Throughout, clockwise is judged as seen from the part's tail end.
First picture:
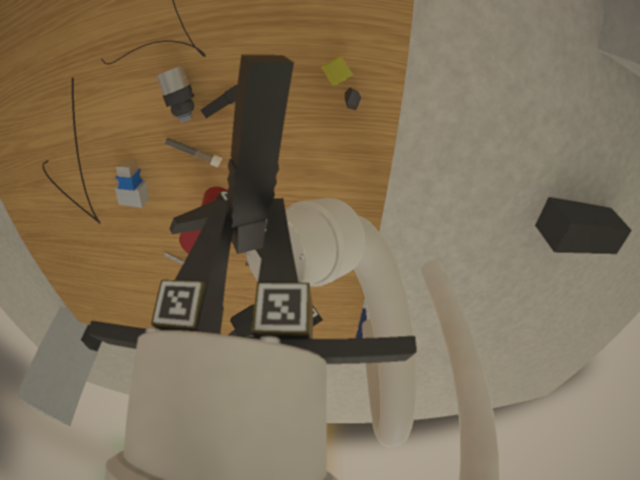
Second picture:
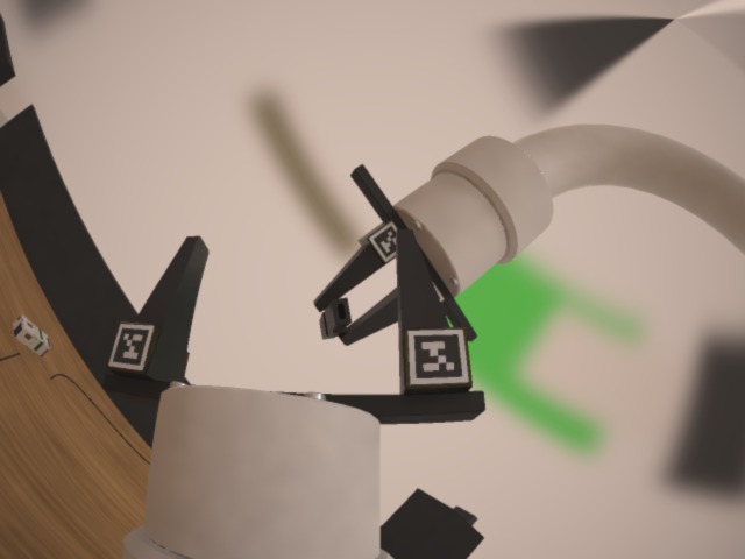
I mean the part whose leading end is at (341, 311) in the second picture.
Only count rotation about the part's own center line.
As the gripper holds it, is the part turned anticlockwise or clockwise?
anticlockwise

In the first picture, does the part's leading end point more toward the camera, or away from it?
away

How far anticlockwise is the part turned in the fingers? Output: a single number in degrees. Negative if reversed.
30
